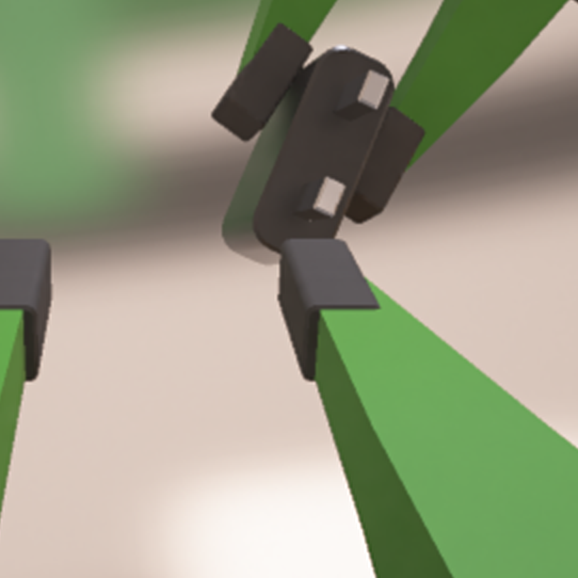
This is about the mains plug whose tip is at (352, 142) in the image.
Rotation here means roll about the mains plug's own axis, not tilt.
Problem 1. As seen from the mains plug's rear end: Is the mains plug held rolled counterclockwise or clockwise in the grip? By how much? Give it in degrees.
11.7° clockwise
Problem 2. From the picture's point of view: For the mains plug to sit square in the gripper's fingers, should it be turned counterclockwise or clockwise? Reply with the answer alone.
clockwise
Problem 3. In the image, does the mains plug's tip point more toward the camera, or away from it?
toward
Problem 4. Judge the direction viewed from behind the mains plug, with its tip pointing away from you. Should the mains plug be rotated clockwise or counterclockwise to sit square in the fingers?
counterclockwise
